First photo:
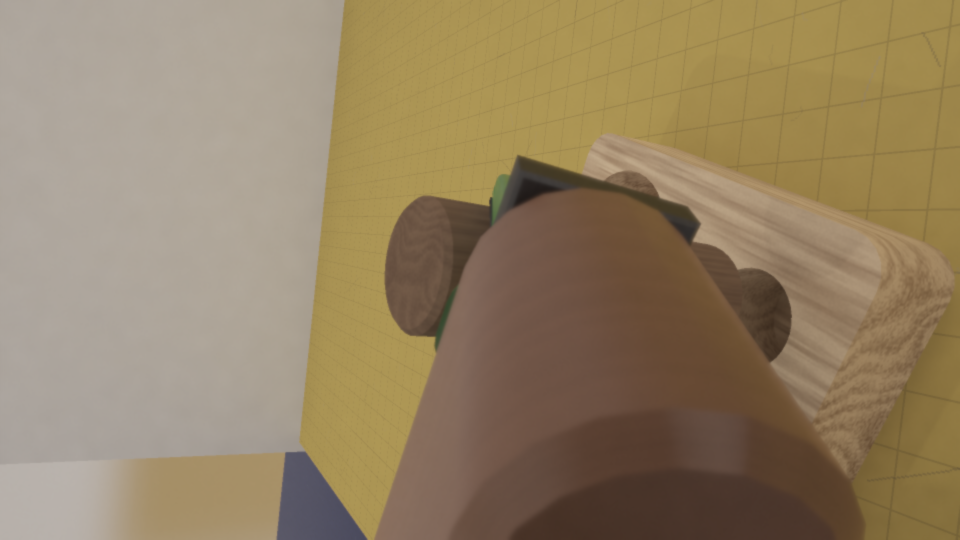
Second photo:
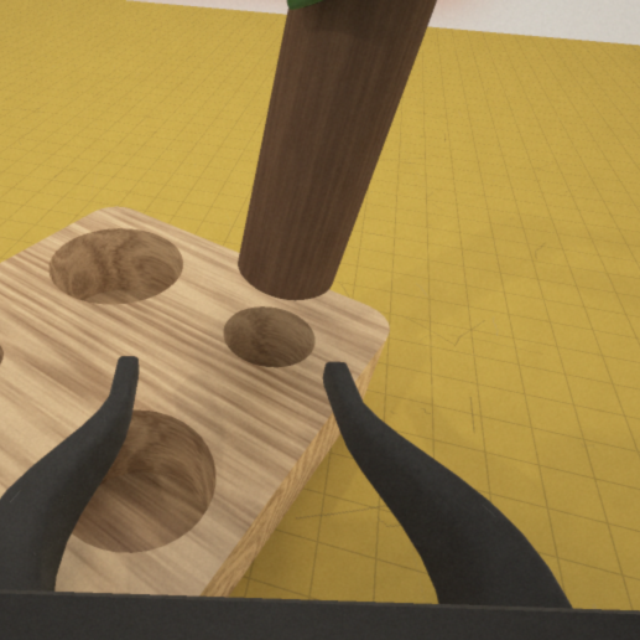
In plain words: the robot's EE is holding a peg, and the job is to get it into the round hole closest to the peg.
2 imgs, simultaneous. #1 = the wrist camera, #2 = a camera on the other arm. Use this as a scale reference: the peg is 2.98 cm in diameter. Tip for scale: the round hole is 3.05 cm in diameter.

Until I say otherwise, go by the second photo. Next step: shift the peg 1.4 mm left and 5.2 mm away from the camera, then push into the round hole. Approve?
No. That move goes the wrong way. Swing the peg's tail end 5 degrees left, pivoting on its leading end. Shift the peg 1.4 mm left and 5.2 mm toward the camera. Then guide it straight in.
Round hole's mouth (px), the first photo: (746, 318)
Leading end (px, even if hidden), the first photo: (699, 296)
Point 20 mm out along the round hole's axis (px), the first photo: (698, 314)
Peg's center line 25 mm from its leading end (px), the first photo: (636, 289)
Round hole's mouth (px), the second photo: (268, 335)
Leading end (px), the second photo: (284, 273)
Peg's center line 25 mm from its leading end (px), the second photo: (305, 197)
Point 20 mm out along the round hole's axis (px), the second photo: (277, 285)
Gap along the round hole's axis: 21.3 mm
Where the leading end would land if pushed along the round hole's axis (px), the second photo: (274, 325)
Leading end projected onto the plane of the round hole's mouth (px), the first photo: (751, 301)
